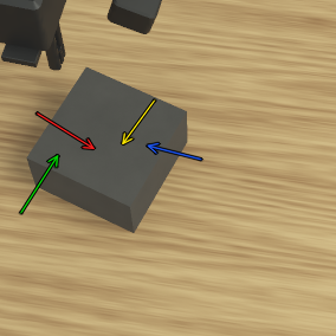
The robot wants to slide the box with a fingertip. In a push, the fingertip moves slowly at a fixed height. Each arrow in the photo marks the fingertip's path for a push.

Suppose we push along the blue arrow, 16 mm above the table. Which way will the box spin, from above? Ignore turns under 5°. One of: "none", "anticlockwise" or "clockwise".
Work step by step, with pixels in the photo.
The push goes from (201, 159) to (148, 145).
In the photo, it goes mostly left.
The center of mass is at (109, 149). Projected to the push's height, it's at (110, 154).
The push's line passes above the center of mass.
Pushing left, above the center of mass, turns it counterclockwise.
Answer: anticlockwise
